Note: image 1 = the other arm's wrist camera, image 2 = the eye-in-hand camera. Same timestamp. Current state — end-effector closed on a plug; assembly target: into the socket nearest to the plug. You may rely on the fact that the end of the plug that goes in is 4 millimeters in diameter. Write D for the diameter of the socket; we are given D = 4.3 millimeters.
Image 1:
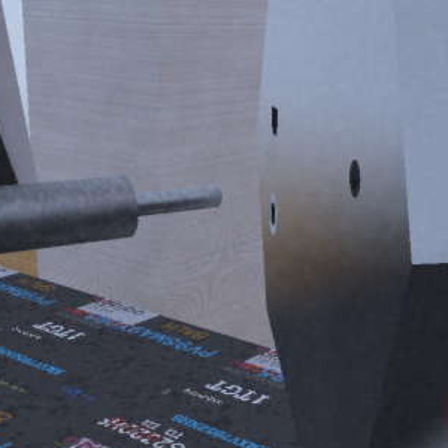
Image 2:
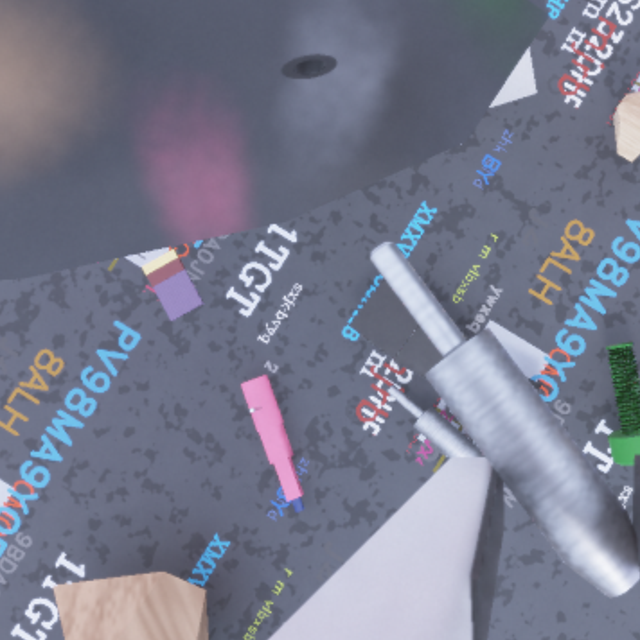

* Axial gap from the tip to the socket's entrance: 0.026 m

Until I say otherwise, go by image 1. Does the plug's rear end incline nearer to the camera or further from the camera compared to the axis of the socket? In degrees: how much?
Nearer, 19.3°

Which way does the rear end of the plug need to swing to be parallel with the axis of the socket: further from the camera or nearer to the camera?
Further
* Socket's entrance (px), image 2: (309, 66)

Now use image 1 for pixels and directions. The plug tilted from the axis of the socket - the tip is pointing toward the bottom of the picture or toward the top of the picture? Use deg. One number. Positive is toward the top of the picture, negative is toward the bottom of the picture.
4.5

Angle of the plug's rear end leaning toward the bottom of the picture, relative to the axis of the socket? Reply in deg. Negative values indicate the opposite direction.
4.5
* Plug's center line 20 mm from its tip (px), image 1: (115, 207)
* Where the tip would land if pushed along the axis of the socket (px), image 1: (356, 193)

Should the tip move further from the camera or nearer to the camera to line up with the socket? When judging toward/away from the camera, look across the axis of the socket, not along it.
Further

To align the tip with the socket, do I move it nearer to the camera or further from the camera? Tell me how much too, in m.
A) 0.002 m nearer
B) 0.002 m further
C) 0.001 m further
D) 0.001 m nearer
C
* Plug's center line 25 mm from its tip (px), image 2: (487, 391)
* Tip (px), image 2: (379, 247)
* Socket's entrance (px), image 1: (354, 178)
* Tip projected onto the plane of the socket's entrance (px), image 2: (326, 70)
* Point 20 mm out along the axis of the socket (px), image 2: (350, 204)
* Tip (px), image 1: (219, 196)
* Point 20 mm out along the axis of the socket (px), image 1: (252, 180)

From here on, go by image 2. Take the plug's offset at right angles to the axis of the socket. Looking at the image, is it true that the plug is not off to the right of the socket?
No

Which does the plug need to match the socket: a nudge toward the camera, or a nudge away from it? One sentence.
It needs a nudge toward the camera.

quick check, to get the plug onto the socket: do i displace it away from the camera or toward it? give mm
toward the camera, 2 mm
